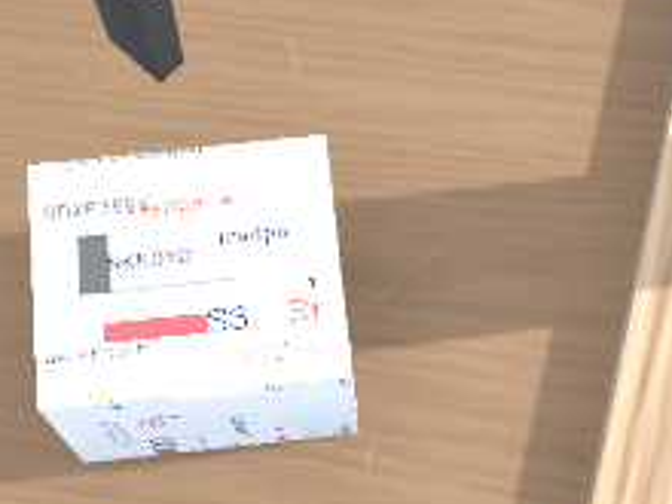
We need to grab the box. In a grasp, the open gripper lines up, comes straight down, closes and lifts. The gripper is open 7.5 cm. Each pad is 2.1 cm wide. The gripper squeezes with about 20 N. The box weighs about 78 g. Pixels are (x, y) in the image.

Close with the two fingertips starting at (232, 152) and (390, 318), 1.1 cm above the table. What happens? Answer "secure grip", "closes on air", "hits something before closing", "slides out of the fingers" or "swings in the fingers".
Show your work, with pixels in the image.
Way in: clear.
The fingers overlap it by 4.1 cm from their tips.
They meet a corner or a slope.
That's too steep for friction to hold.
Answer: slides out of the fingers
